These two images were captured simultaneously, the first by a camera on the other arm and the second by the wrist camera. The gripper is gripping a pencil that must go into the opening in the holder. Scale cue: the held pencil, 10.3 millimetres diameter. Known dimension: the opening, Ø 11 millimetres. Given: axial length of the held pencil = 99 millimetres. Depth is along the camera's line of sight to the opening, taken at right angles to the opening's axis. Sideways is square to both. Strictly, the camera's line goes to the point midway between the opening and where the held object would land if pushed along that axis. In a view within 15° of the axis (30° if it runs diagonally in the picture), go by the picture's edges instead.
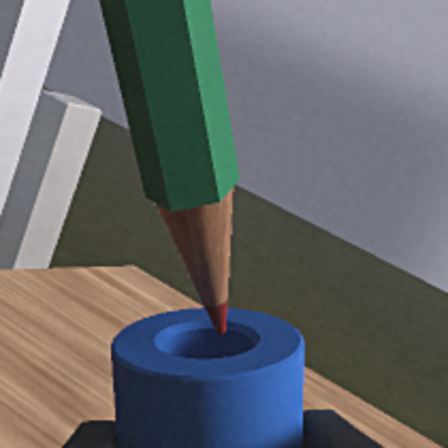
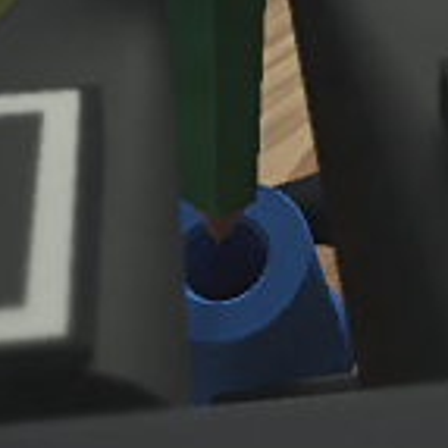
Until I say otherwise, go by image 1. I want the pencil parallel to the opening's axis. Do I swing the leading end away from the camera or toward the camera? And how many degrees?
14° toward

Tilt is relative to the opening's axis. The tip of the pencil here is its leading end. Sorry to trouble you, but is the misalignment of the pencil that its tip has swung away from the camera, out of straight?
Yes

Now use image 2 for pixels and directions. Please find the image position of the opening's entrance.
x=222, y=257

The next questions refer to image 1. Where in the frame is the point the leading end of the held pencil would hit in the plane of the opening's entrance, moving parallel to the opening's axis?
x=221, y=337

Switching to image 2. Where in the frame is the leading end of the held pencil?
x=220, y=242

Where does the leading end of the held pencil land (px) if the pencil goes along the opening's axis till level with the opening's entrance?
x=221, y=245

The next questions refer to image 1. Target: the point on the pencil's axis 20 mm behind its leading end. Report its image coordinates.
x=190, y=180

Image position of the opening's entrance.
x=207, y=338

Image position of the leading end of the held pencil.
x=221, y=332

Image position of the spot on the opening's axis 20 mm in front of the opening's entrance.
x=202, y=170

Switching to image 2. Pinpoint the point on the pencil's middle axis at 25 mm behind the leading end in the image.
x=219, y=155

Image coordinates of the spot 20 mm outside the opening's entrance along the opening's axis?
x=184, y=165

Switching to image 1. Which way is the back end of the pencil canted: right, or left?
It's canted left.

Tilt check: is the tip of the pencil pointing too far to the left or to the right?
right

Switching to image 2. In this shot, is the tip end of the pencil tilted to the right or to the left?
It's tilted to the left.
